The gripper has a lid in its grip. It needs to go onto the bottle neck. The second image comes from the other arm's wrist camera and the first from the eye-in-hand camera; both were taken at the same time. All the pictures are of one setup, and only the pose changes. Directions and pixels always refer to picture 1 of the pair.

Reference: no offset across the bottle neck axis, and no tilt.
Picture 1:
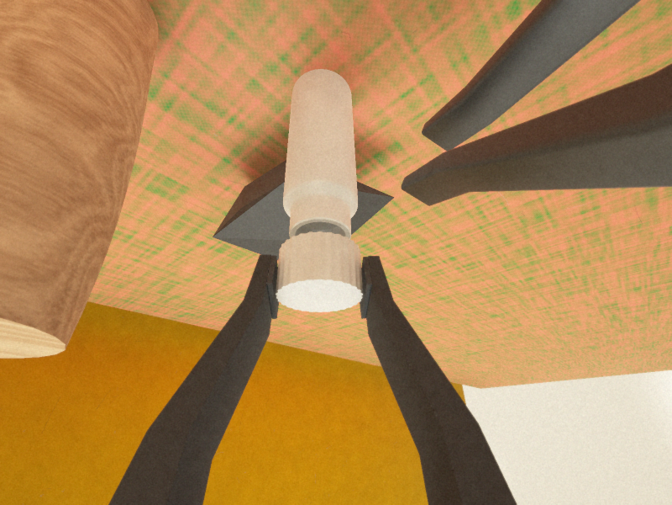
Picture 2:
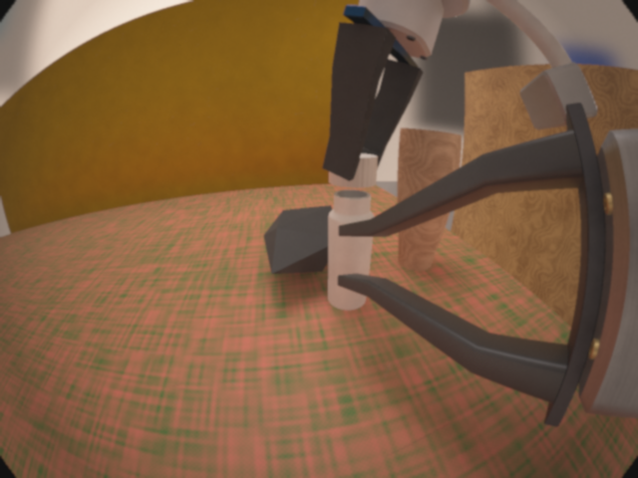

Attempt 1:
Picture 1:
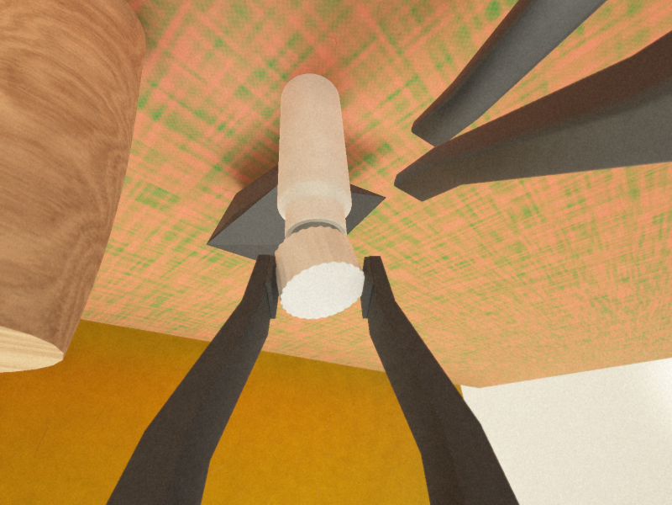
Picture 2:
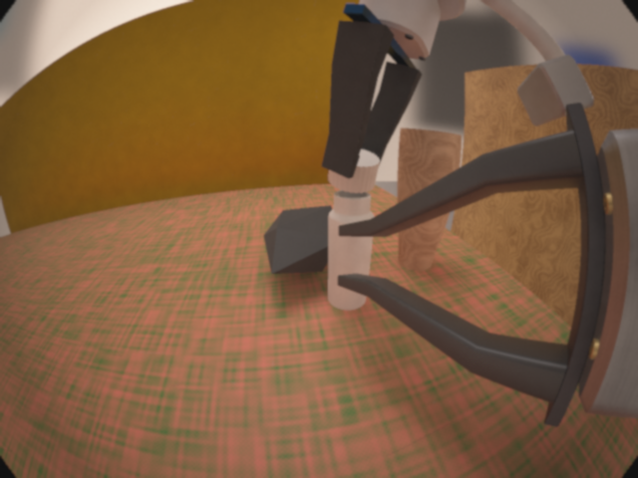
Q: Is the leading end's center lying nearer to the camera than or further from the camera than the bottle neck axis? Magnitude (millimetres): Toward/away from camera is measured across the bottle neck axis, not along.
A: further, 1.6 mm
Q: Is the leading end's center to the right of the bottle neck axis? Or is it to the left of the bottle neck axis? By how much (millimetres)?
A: left, 1.5 mm
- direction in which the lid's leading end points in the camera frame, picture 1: [-0.28, -0.69, 0.66]
